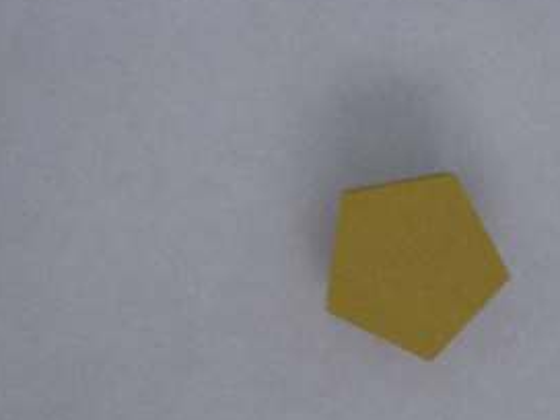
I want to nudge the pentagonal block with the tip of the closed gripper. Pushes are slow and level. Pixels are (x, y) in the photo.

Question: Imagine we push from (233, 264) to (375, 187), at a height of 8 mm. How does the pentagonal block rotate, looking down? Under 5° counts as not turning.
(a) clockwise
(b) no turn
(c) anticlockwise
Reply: a
